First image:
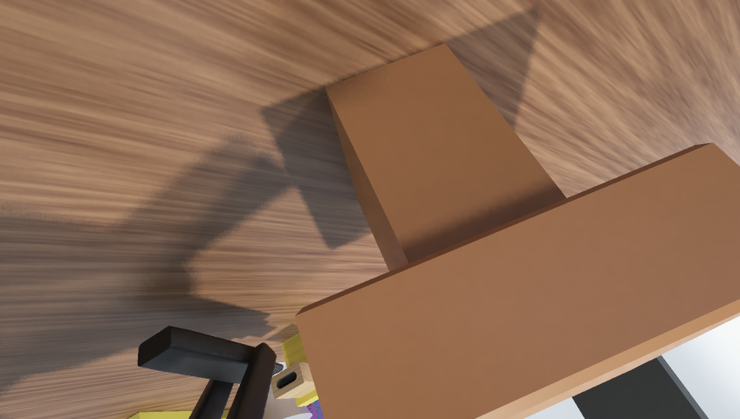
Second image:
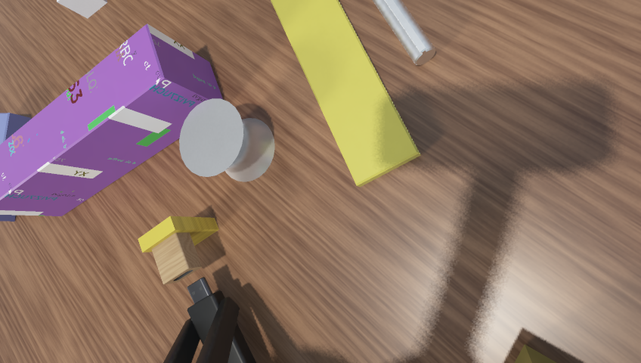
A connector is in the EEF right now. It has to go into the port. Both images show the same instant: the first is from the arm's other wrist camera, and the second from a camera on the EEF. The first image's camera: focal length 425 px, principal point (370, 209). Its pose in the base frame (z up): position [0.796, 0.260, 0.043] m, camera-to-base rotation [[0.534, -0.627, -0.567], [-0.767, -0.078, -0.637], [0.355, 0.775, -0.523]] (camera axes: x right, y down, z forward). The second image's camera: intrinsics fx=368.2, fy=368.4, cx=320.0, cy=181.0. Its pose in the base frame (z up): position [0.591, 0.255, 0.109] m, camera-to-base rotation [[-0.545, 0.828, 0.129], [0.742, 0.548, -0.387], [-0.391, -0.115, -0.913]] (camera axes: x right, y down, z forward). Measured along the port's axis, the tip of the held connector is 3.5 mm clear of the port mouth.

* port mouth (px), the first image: (286, 380)
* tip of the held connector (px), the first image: (274, 371)
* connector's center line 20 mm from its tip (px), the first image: (229, 361)
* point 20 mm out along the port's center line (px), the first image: (244, 379)
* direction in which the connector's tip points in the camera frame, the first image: [0.51, 0.43, 0.75]
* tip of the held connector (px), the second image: (195, 281)
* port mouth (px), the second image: (183, 275)
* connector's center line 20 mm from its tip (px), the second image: (219, 332)
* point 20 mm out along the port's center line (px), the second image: (202, 328)
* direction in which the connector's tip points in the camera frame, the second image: [-0.49, -0.85, 0.18]
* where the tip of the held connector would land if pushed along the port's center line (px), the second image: (192, 273)
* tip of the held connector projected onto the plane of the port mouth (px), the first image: (281, 371)
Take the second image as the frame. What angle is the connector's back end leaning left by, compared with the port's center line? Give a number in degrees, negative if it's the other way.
-5
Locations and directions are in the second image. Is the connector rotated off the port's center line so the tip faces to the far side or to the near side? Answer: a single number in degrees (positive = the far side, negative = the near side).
-5
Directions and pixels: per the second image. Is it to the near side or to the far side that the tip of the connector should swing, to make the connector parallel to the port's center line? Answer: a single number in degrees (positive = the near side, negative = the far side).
-5
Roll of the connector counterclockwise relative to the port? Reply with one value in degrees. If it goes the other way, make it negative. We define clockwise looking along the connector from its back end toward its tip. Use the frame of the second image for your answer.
-1
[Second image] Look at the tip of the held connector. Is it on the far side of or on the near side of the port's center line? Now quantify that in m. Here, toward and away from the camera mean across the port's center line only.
0.0019 m to the far side
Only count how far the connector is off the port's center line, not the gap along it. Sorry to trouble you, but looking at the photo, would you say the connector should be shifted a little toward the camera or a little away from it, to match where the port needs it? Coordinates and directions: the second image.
toward
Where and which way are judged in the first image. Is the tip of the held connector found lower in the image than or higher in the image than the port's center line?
higher
